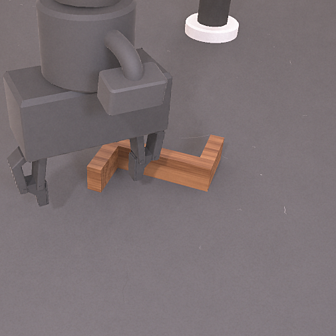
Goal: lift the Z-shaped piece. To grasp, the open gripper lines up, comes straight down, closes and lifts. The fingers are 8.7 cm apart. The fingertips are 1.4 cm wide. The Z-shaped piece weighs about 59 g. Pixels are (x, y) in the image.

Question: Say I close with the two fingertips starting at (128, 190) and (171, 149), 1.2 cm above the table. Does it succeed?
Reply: Yes.
